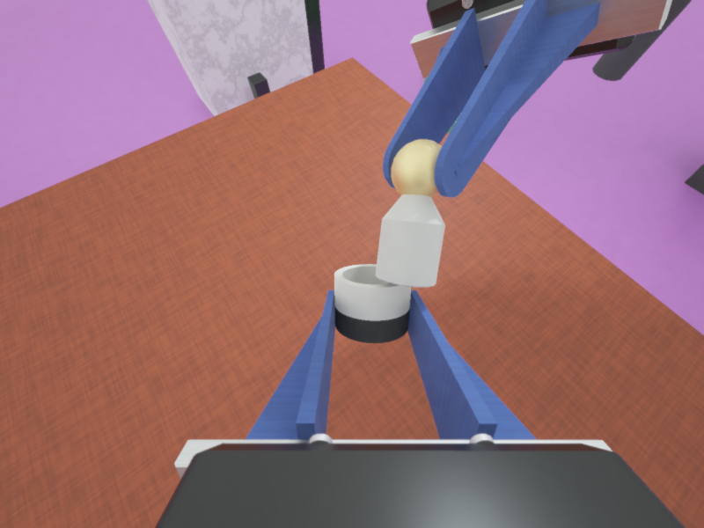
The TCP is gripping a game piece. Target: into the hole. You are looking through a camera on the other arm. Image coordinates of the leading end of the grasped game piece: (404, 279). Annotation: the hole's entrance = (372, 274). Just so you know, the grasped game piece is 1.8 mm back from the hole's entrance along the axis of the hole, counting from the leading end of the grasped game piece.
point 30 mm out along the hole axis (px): (374, 213)
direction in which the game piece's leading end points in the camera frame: [-0.10, 0.98, 0.17]
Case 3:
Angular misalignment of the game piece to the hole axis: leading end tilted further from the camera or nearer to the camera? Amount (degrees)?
nearer, 6 degrees
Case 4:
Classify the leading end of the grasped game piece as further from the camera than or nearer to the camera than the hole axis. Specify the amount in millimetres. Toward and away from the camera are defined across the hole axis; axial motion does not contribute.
nearer, 11.4 mm
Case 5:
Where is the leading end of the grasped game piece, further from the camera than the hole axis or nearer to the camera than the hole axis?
nearer
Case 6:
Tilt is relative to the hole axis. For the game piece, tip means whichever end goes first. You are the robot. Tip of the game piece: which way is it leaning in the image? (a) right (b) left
b
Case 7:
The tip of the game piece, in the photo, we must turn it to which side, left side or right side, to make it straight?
right
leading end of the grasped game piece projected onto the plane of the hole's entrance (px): (404, 283)
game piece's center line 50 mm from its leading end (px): (421, 162)
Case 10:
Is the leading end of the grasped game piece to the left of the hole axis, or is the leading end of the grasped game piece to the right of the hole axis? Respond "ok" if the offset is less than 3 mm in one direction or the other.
right
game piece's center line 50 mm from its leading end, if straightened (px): (412, 159)
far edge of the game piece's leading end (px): (403, 273)
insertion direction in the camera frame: [0.00, 0.96, 0.26]
